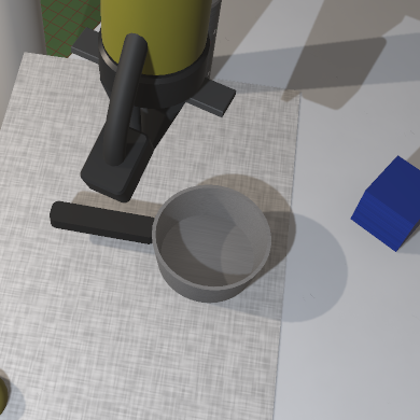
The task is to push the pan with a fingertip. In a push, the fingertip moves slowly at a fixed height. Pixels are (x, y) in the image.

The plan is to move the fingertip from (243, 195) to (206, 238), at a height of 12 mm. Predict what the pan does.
It slides along with almost no turn.
